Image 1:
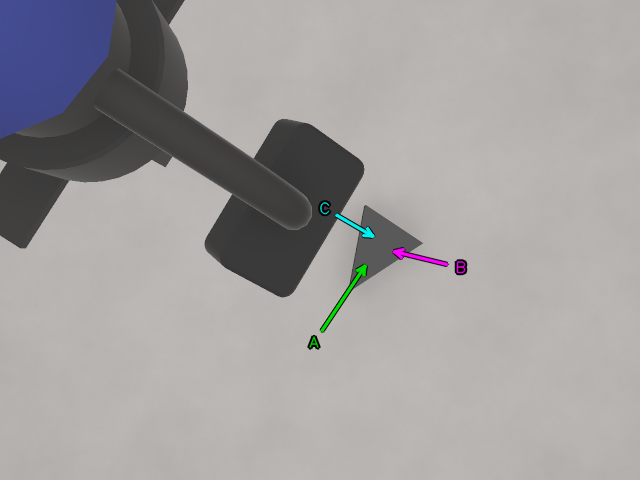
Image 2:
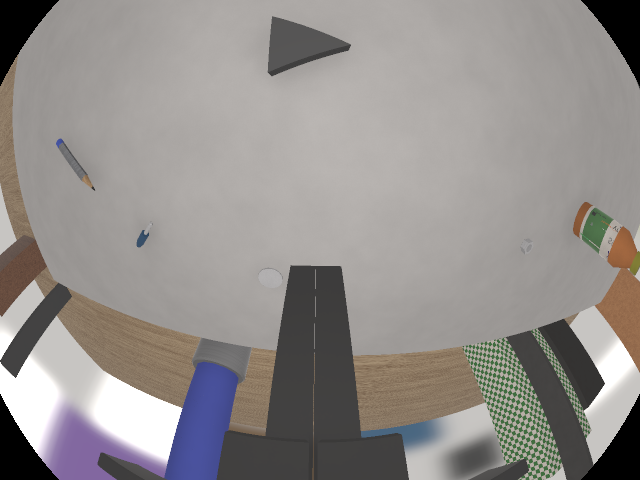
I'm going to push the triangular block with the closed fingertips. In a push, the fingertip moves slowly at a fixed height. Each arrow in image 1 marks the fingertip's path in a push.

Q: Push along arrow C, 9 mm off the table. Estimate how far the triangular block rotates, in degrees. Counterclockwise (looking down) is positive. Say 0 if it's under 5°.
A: -22

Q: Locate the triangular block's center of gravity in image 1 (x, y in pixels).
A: (378, 246)
